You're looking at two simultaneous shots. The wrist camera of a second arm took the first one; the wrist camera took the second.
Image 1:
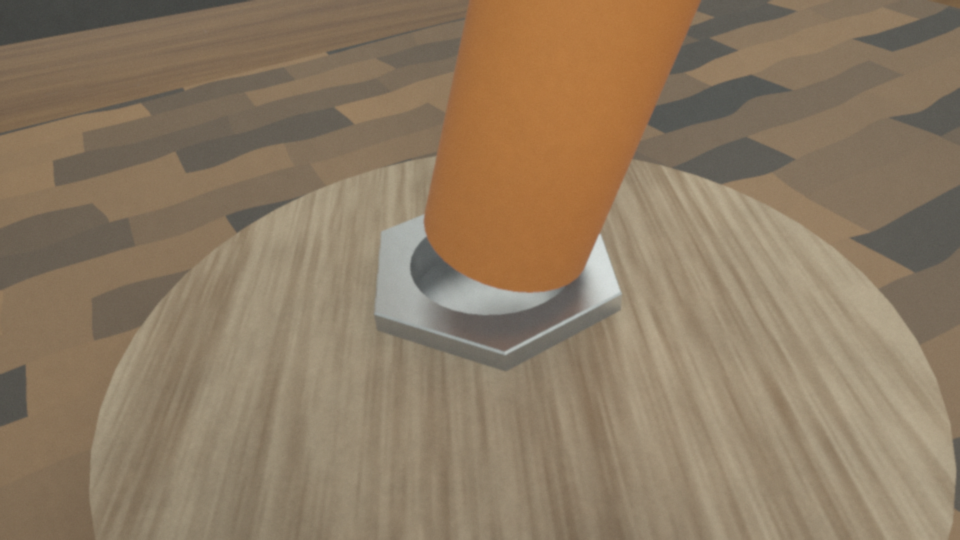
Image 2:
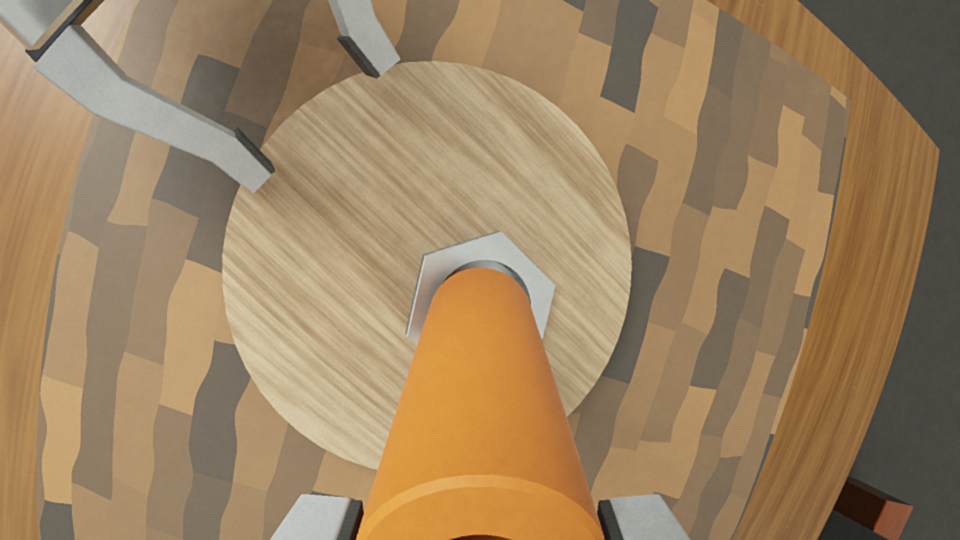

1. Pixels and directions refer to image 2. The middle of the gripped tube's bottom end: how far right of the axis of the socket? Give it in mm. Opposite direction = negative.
-3.5
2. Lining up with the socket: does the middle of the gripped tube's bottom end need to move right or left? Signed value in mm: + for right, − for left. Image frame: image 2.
3.5
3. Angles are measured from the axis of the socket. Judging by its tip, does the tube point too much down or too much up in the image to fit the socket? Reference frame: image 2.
up
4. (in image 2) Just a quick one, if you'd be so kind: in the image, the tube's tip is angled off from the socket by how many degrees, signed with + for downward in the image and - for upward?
-7.2°
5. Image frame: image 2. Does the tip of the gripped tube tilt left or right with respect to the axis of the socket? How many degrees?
Right, 14.4°
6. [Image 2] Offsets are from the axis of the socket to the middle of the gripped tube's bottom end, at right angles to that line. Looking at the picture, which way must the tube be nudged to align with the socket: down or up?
Up
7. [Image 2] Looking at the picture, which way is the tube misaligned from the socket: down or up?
Down
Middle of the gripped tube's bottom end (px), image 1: (507, 232)
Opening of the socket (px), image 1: (492, 259)
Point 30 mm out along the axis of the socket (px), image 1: (486, 144)
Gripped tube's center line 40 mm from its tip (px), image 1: (558, 71)
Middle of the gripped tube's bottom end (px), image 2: (480, 318)
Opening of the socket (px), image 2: (483, 310)
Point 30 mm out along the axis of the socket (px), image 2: (506, 323)
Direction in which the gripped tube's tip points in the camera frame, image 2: [0.00, -0.22, 0.98]
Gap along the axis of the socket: 8.4 mm
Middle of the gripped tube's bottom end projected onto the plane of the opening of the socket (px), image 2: (475, 314)
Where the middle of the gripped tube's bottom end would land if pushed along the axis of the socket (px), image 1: (508, 261)
